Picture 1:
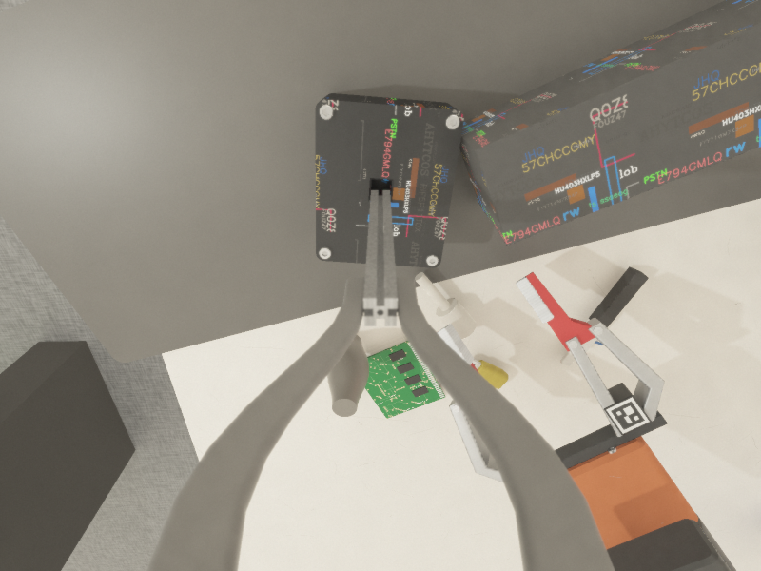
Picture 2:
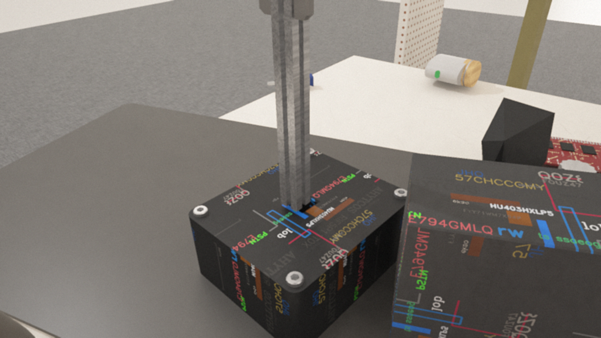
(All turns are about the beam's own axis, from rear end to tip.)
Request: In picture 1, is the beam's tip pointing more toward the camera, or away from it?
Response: Away
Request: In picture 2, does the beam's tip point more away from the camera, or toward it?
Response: Away
